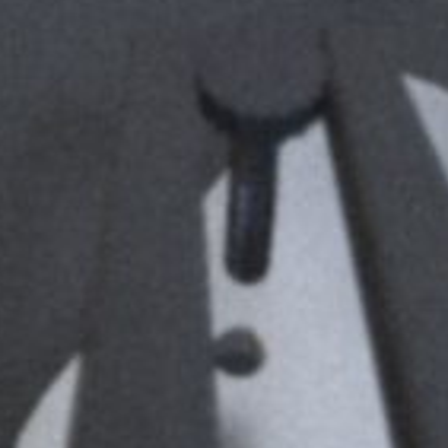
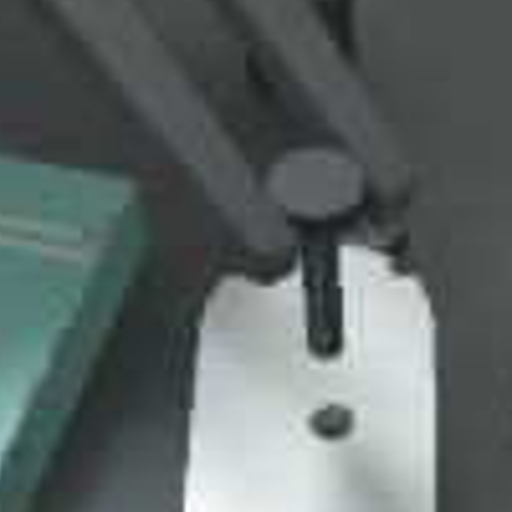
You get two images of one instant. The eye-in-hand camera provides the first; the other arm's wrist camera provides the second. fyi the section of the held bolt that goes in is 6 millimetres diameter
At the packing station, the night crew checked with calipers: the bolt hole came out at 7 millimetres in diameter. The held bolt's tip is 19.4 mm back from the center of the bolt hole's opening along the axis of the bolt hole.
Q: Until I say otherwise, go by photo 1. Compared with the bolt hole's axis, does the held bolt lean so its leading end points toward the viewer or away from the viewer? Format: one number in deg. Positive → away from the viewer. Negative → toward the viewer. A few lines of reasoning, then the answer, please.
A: Leading end at (246, 265)
30 mm back along its center line: (258, 106)
If it were straight, that would be at (264, 98)
The difference has a component of 9.0 px toward the viewer
At about 6.92 px/mm, that's 9.0 / 6.92 = 1.3 mm
Its rear end leans asin(1.3 / 30) = 2° that way, so its leading end points away from the viewer
Answer: 2
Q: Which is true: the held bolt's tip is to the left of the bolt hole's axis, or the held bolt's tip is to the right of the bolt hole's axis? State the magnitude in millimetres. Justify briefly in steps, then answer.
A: Leading end at (246, 265), bolt hole at (238, 350)
Gap along the axis ≈ 19.4 mm
Pushed straight in, it lands at (237, 356)
Its miss has a component of 0.5 px to the left
Scale that way ≈ 7.62 px/mm
Offset = 0.5 / 7.62 = 0.1 mm
Answer: 0.1 mm left
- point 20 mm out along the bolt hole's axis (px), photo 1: (248, 257)
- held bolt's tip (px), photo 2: (326, 346)
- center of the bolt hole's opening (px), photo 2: (331, 420)
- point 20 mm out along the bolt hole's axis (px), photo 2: (327, 348)
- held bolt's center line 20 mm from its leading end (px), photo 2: (320, 261)
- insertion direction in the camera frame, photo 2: [0.00, 0.66, 0.75]
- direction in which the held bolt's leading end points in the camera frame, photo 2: [0.01, 0.69, 0.72]
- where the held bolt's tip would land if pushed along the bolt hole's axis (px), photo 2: (330, 417)
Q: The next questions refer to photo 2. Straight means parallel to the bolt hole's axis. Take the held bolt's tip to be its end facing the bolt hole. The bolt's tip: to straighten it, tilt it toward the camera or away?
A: Away, by 3°.
